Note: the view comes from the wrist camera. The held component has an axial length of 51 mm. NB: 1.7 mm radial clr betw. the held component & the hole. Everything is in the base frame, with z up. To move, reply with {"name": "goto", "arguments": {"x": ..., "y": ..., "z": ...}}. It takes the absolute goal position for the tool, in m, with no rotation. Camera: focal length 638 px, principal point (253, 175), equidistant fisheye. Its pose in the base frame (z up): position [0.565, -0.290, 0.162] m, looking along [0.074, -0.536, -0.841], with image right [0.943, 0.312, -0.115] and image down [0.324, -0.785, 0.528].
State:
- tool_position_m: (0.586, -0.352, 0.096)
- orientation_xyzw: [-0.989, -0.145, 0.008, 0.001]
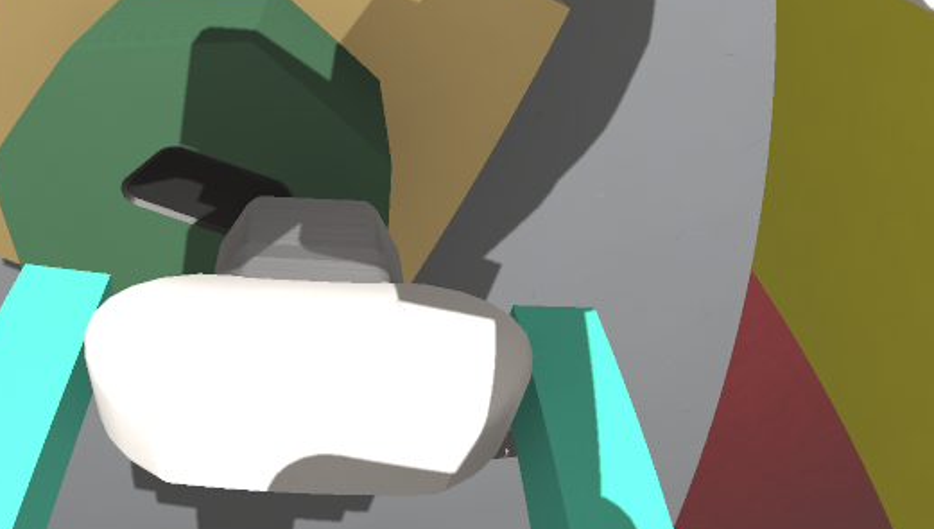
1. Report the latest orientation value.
[-0.989, -0.145, 0.008, 0.001]
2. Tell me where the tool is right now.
(0.586, -0.352, 0.096)
